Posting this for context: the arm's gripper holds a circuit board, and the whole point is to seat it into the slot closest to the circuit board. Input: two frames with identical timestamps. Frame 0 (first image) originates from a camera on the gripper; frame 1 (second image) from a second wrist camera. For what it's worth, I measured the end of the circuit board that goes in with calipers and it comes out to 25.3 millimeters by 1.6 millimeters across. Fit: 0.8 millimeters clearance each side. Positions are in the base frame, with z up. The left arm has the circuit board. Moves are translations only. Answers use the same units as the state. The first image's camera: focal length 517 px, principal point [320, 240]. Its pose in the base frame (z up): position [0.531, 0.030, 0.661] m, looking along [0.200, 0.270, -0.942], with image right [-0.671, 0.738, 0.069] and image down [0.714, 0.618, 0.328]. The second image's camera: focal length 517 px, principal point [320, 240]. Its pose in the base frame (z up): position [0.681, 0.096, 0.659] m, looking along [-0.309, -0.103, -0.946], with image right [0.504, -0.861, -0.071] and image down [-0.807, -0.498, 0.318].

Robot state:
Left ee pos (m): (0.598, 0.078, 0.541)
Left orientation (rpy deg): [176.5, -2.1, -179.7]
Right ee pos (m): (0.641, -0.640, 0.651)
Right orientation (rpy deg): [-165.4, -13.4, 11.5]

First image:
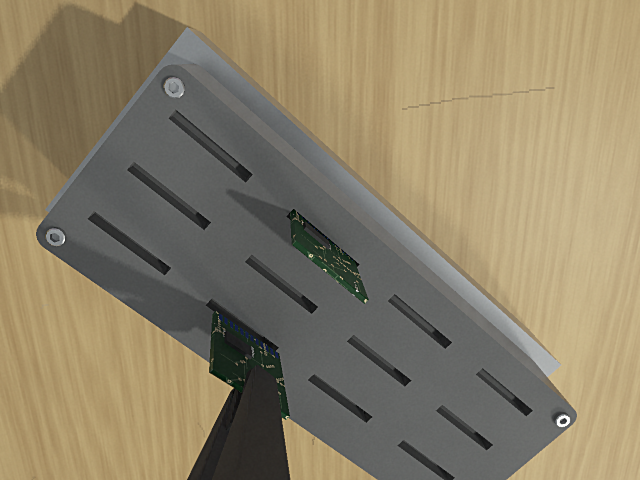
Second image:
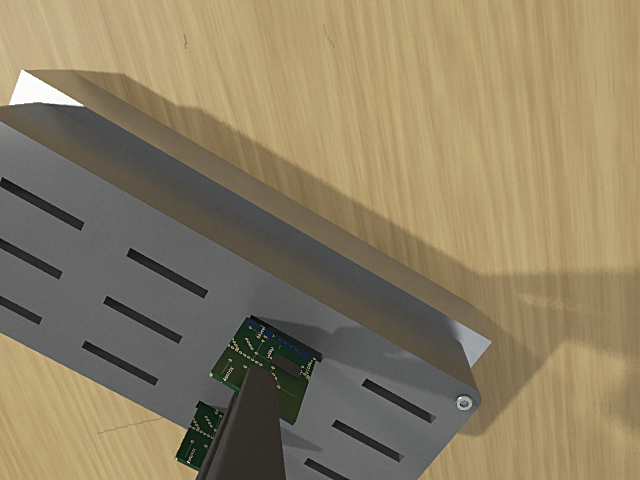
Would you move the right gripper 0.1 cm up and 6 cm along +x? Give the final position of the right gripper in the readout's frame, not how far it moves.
(0.701, -0.640, 0.652)
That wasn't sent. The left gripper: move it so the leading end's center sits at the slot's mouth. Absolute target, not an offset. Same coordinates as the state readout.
(0.598, 0.076, 0.539)
